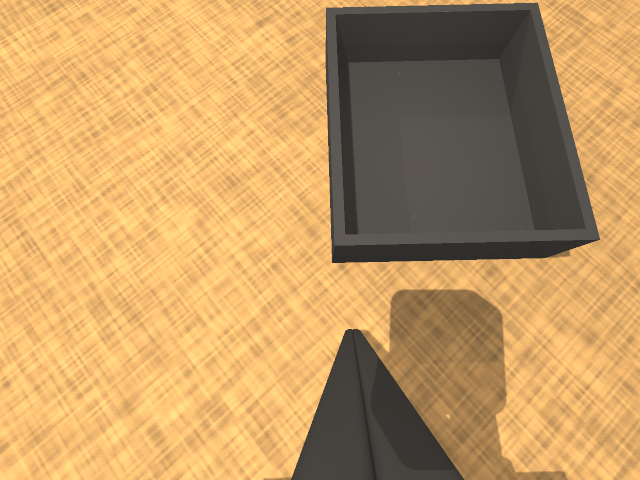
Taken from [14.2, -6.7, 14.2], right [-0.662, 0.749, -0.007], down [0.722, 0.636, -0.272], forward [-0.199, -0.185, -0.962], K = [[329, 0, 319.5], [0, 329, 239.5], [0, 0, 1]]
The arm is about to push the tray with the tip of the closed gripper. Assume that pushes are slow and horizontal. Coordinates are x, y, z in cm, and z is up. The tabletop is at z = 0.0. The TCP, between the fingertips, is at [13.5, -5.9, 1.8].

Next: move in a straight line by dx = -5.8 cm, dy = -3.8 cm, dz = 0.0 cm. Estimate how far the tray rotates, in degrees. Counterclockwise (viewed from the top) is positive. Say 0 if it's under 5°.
-14
